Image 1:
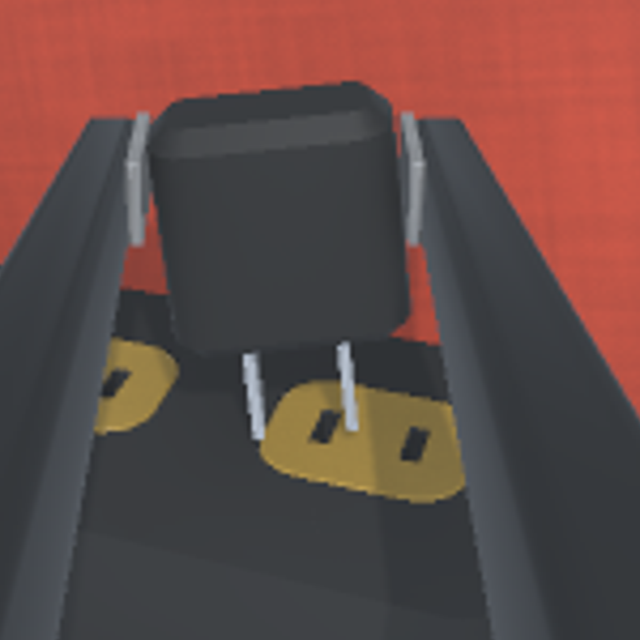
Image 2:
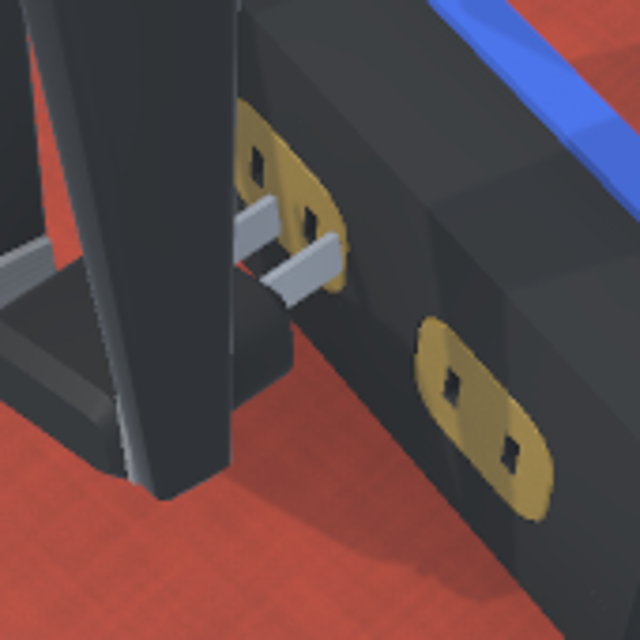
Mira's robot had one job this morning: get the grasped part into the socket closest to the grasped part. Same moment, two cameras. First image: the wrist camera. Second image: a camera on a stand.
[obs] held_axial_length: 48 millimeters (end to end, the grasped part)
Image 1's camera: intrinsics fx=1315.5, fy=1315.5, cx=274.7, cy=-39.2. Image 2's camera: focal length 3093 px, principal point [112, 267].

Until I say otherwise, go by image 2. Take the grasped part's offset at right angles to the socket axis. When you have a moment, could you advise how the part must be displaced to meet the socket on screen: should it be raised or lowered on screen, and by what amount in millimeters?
Raised, 5.8 mm
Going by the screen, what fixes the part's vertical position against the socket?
Bring it higher
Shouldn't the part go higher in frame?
Yes
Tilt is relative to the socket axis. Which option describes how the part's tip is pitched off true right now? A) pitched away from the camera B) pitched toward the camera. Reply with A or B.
A
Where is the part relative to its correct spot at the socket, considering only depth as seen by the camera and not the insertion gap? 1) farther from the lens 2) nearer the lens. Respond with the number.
2
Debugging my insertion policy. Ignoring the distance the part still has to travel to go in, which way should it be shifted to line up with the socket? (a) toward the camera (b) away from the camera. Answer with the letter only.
b
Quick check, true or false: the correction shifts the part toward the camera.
False
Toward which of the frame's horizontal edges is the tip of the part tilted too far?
Toward the top edge
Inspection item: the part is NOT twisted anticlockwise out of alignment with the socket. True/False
False
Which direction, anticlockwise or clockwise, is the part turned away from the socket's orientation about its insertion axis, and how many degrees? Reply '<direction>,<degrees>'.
anticlockwise,17
